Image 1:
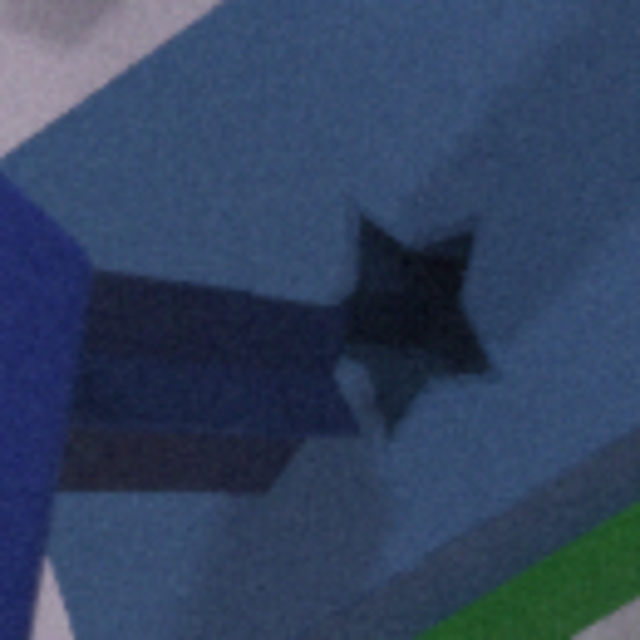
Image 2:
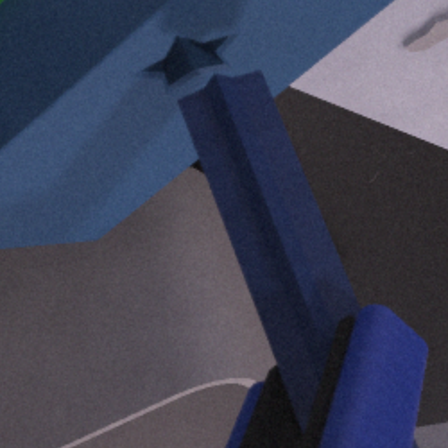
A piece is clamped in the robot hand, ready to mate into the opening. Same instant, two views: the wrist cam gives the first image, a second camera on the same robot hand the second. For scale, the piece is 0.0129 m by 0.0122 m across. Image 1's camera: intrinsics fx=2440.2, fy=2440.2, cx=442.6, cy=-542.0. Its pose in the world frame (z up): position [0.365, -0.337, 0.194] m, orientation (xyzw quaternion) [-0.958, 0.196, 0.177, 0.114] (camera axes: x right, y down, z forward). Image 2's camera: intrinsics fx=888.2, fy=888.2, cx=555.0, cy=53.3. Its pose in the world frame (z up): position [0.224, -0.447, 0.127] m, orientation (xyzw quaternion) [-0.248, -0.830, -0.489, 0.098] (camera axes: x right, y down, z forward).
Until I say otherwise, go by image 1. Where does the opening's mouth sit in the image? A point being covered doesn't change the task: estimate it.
(398, 317)
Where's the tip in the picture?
(286, 385)
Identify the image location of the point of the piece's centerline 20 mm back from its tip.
(123, 371)
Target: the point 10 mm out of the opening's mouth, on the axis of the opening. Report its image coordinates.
(323, 312)
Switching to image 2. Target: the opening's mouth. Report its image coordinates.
(189, 61)
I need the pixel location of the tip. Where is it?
(221, 89)
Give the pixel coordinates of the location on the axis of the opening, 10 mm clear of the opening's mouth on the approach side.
(213, 113)
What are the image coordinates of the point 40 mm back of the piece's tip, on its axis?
(317, 331)
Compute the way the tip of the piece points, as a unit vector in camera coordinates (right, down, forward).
[-0.45, -0.84, 0.29]
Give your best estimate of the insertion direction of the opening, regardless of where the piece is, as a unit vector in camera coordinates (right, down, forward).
[-0.50, -0.81, 0.31]
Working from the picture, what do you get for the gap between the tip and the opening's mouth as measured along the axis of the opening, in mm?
9.2 mm
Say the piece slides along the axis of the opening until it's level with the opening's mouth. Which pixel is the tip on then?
(199, 41)
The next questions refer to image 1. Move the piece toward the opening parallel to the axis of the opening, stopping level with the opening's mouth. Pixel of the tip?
(357, 386)
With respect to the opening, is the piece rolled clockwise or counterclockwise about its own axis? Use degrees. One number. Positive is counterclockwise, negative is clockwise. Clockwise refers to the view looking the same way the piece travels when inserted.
-1
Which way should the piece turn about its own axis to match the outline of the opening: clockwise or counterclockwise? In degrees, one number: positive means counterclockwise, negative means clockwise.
1
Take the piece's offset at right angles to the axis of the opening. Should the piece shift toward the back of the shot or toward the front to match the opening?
Toward the front
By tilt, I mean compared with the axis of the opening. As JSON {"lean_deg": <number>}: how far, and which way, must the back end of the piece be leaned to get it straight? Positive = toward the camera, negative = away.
{"lean_deg": -3}
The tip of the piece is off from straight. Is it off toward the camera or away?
away
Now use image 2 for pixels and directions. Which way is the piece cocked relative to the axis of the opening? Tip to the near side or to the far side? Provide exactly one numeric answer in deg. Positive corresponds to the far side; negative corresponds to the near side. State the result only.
-2
